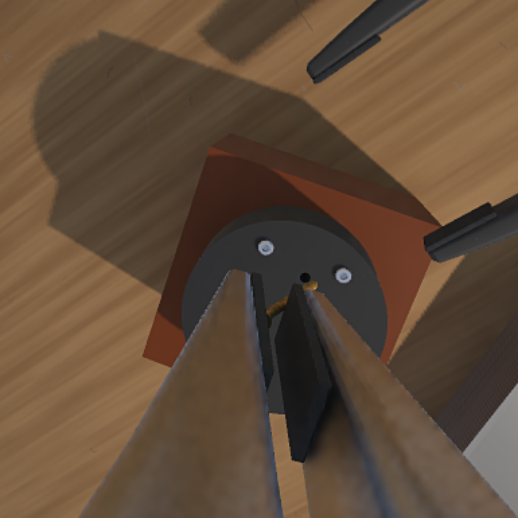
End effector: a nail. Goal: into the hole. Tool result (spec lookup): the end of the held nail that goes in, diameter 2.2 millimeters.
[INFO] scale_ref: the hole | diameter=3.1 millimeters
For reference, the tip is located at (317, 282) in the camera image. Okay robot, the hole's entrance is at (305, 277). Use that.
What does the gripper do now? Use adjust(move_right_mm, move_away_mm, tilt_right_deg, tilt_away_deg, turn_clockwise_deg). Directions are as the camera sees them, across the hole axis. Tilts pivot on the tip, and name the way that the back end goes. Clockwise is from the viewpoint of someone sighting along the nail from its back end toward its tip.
adjust(-3.1, 7.9, 18, 8, 0)
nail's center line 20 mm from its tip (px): (288, 301)
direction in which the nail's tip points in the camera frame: [0.44, -0.04, 0.90]
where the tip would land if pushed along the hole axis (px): (315, 251)
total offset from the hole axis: 0.85 cm
